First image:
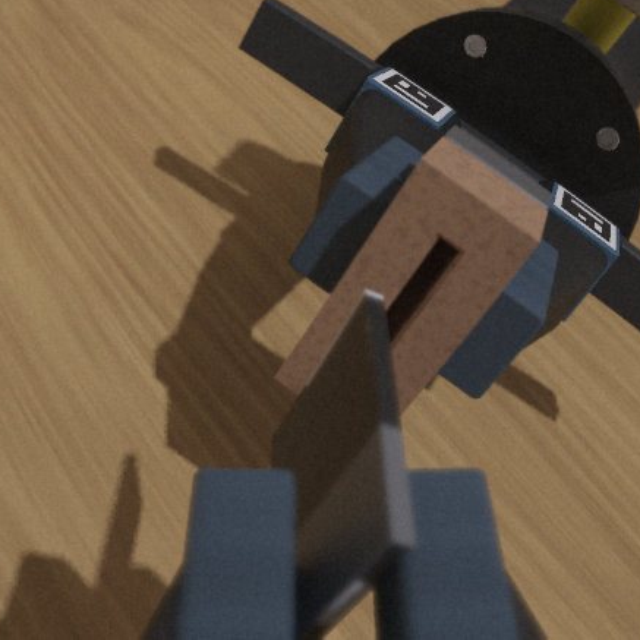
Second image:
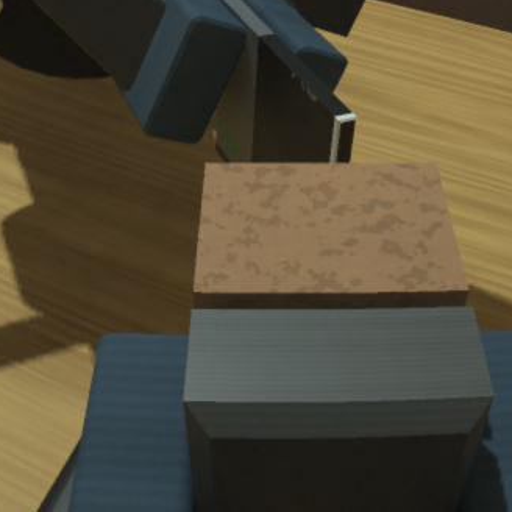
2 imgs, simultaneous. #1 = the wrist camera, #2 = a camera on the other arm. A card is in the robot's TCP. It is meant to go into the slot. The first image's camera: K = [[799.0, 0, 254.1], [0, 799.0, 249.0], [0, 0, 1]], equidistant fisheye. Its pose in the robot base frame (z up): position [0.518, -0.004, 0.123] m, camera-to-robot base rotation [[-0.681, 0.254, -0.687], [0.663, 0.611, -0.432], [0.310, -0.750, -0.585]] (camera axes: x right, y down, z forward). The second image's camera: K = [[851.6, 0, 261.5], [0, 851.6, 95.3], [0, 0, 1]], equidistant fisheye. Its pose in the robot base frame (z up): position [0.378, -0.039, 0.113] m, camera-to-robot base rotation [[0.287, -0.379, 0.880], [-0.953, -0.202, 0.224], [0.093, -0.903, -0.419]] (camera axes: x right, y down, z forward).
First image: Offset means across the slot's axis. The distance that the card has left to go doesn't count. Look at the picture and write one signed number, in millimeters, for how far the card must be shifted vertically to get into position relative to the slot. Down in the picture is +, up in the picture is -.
+1 mm
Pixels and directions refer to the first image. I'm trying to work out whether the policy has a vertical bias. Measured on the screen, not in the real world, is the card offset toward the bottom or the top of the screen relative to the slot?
Top
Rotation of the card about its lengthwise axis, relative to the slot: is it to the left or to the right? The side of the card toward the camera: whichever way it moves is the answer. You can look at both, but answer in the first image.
left
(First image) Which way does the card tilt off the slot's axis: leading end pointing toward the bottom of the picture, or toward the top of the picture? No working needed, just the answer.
up
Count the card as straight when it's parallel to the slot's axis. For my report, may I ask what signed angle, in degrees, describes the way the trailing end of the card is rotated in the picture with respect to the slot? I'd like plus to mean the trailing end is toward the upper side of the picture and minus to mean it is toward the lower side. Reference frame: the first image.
-11.7°
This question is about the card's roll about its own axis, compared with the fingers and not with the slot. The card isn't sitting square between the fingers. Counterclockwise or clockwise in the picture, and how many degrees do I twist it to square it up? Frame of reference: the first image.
Counterclockwise, 23.9°
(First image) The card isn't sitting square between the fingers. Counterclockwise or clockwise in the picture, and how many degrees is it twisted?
Clockwise, 23.9°
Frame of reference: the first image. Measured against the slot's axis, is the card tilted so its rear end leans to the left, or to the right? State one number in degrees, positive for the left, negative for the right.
-21.3
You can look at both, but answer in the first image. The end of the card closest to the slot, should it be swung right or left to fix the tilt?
It should be swung right.
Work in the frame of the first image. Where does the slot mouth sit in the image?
(396, 317)
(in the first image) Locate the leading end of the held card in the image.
(323, 370)
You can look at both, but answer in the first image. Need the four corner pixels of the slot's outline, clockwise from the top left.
(438, 238), (458, 252), (357, 387), (339, 374)
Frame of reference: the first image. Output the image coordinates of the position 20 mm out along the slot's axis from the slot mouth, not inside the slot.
(348, 389)
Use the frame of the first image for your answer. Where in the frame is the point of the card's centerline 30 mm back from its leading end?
(330, 599)
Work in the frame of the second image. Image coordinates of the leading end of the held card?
(336, 212)
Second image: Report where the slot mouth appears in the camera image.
(311, 337)
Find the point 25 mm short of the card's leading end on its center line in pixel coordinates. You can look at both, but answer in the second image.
(244, 100)
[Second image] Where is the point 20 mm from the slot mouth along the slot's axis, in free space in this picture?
(304, 199)
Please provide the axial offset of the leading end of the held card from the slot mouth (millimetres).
19 mm
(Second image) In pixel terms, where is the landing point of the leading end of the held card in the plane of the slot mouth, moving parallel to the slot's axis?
(348, 342)
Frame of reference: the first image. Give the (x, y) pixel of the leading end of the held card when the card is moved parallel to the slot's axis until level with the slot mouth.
(371, 306)
